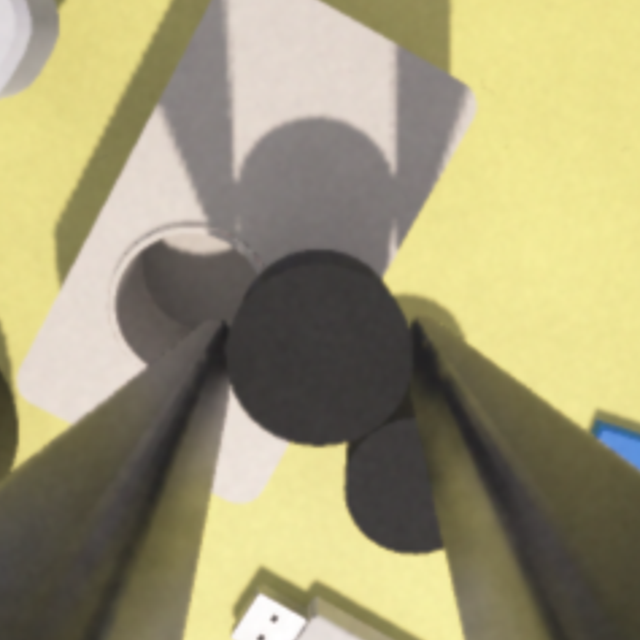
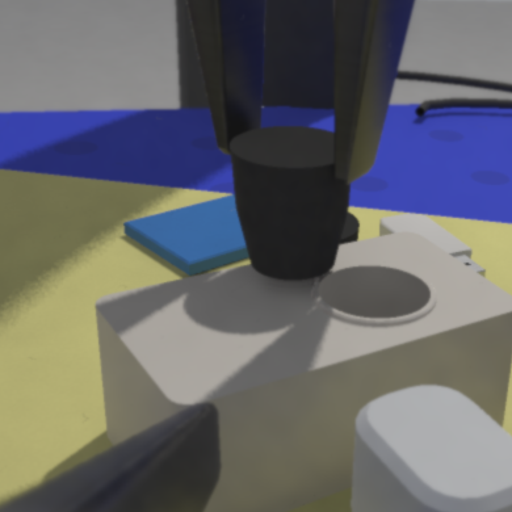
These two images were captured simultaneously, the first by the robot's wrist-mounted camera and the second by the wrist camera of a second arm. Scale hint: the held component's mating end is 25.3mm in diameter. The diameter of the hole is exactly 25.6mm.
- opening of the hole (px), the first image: (190, 307)
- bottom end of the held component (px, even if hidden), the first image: (317, 305)
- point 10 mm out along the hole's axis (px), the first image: (183, 324)
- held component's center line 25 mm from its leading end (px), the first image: (319, 349)
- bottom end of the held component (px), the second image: (293, 261)
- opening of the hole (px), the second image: (374, 290)
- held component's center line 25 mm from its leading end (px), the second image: (292, 160)
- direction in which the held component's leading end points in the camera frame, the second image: [-0.08, 0.88, 0.47]
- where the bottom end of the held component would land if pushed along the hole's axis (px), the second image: (293, 267)
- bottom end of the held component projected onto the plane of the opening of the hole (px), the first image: (317, 302)

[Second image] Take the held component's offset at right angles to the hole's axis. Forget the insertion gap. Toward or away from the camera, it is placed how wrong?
Too far away from the camera

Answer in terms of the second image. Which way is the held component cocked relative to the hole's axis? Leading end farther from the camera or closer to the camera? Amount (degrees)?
0 degrees
